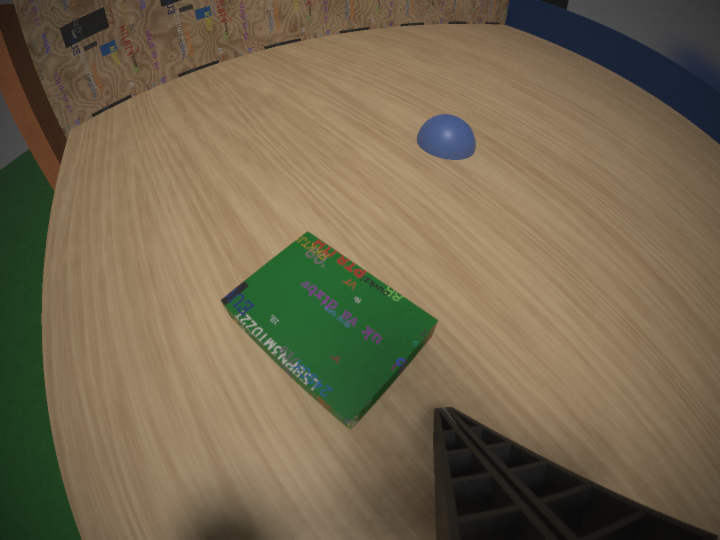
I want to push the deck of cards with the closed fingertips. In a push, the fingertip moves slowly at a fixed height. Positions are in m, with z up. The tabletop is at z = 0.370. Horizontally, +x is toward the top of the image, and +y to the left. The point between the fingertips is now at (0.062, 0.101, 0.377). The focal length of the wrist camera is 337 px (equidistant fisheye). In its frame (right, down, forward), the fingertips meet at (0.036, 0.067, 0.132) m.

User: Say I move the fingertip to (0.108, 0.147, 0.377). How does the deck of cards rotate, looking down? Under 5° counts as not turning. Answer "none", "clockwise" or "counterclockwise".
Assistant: none

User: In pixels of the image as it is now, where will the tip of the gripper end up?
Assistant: (337, 333)
